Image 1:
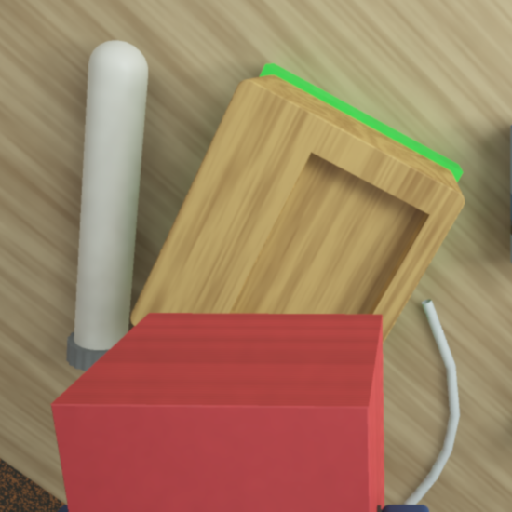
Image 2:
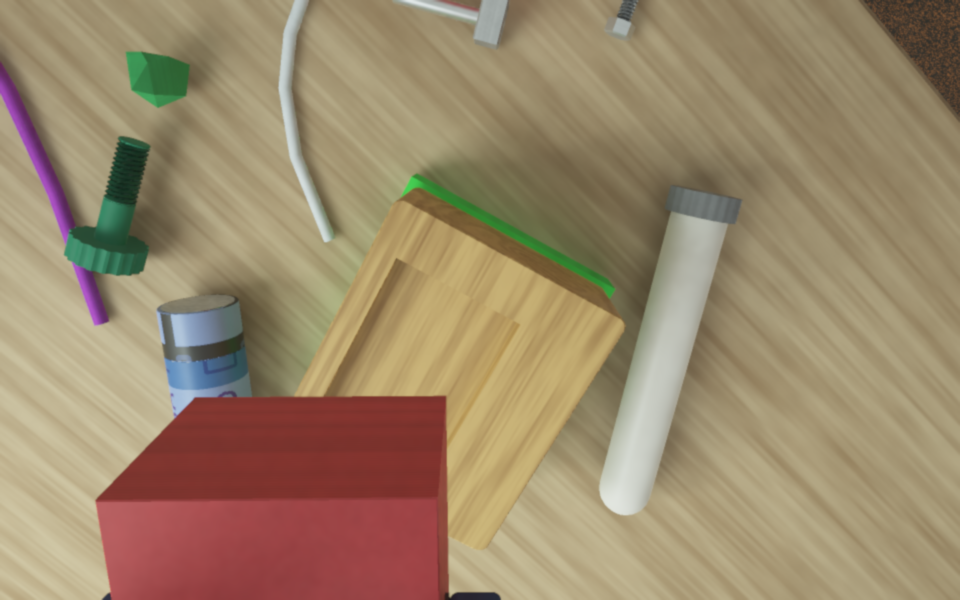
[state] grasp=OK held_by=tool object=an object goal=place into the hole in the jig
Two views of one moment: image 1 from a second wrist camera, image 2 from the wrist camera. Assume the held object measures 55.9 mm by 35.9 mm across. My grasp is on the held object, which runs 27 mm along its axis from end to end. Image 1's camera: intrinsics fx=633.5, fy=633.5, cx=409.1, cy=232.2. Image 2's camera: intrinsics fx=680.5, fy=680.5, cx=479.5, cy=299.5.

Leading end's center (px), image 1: [275, 470]
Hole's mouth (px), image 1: [325, 268]
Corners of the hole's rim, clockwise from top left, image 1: [311, 151], [429, 214], [338, 373], [225, 320]
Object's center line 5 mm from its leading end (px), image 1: [268, 490]
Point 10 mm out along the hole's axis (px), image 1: [321, 280]
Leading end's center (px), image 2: [332, 564]
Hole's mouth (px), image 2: [410, 379]
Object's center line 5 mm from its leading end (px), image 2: [325, 585]
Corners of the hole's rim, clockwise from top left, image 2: [396, 257], [520, 324], [422, 490], [304, 431]
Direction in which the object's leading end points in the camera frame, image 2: [-0.02, -0.26, 0.96]
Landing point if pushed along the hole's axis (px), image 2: [406, 365]
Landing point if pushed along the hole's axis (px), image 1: [329, 281]
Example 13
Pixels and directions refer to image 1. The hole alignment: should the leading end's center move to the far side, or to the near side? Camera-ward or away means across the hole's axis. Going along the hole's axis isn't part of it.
Near side
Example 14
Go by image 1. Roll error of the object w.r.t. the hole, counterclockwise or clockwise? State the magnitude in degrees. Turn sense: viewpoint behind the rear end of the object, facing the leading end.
Counterclockwise, 29°
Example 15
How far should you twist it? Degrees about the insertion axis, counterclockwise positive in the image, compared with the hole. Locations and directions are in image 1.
-29
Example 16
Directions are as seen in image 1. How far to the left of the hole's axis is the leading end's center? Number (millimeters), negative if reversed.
-2.1
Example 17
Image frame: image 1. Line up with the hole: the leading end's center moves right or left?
Left
